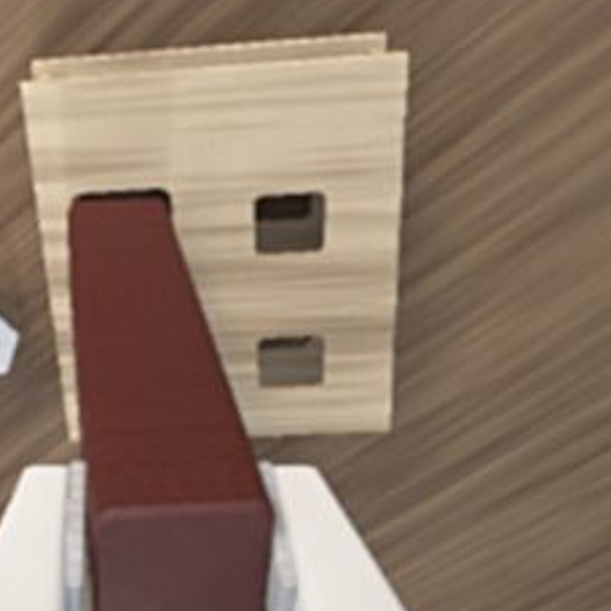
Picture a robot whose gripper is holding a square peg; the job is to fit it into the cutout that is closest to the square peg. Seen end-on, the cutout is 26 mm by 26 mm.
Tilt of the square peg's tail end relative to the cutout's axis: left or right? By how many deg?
7.4° right
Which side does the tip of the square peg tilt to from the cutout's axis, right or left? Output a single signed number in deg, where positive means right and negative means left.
-7.4
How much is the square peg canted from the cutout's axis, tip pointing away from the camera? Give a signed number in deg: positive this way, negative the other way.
+1.3
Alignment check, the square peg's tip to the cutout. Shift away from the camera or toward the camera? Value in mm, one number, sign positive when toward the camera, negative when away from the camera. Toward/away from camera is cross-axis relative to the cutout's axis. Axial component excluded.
0
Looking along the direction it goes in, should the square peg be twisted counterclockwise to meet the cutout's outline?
Yes.
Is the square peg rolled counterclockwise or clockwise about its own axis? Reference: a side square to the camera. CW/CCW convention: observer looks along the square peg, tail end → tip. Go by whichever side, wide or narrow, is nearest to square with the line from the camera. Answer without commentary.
clockwise
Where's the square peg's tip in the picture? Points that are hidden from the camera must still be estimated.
[116, 244]
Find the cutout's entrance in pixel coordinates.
[124, 235]
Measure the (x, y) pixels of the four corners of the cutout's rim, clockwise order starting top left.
[69, 193], [171, 186], [177, 276], [79, 281]
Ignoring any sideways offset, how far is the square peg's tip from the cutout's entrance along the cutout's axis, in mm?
4 mm
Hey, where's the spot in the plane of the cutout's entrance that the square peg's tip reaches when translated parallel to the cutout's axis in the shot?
[117, 236]
